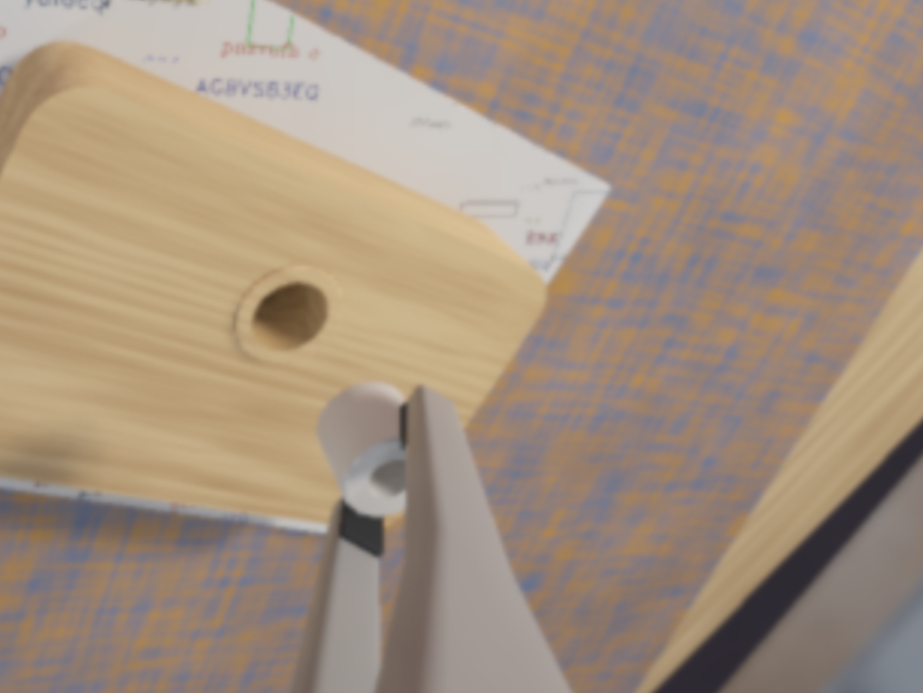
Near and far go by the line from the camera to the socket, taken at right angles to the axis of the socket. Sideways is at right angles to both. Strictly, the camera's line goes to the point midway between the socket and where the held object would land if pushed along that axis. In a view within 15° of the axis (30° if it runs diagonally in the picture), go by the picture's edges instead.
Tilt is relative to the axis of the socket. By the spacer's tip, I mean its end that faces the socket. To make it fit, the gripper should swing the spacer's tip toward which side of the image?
Left
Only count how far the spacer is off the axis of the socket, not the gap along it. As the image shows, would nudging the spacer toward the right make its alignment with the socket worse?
Yes
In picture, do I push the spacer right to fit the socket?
No
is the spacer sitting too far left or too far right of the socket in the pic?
too far right
